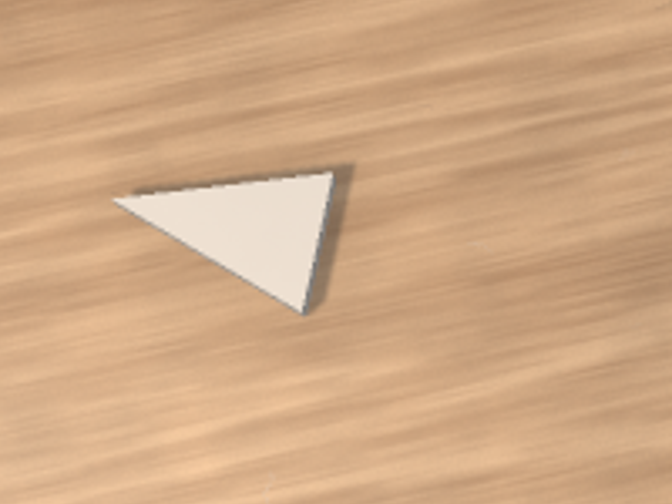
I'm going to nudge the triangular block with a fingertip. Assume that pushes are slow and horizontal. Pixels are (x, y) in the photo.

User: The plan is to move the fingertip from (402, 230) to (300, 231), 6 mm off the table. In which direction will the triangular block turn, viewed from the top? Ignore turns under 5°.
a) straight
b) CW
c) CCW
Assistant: a
